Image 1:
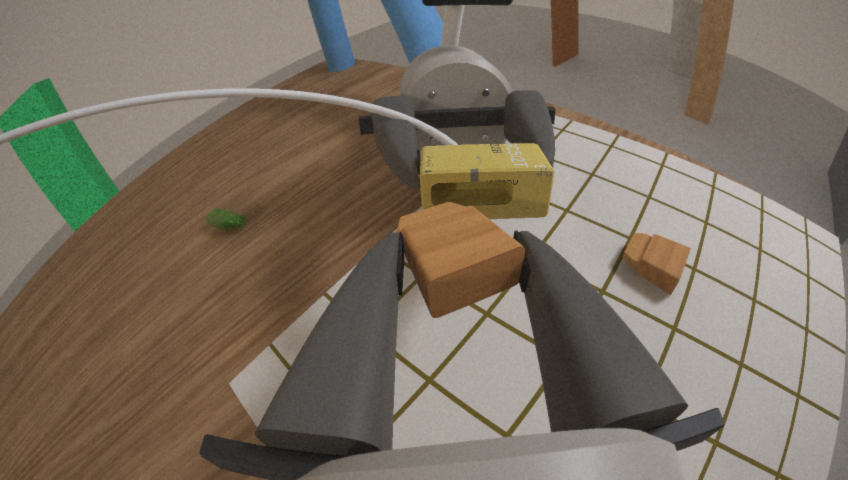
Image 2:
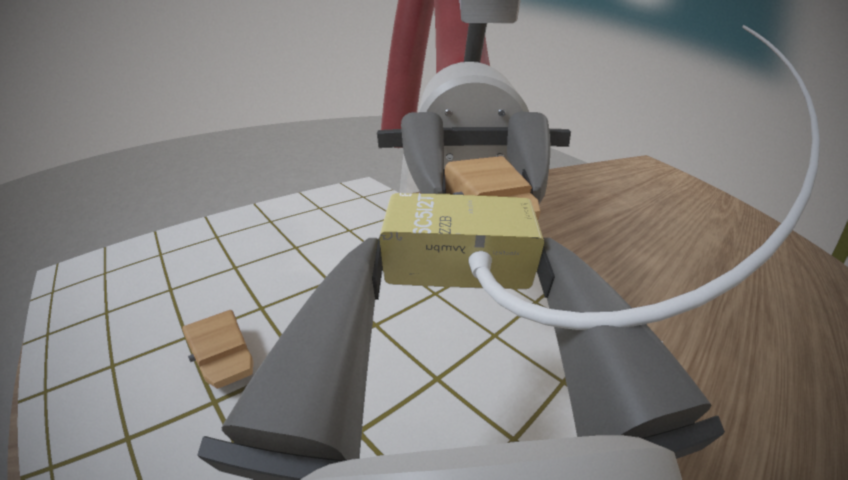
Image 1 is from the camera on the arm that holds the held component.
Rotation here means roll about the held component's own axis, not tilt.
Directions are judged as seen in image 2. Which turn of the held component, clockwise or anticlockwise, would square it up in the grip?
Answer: Anticlockwise
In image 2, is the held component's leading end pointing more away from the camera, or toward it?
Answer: Toward
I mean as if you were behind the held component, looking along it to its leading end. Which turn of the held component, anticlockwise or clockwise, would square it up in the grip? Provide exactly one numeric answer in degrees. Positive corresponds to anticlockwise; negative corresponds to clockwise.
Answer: -5
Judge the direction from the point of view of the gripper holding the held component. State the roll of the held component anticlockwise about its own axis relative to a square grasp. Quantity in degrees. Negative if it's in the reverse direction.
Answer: 5
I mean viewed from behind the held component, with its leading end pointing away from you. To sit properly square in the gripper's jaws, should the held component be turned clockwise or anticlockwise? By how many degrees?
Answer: Clockwise, 5 degrees
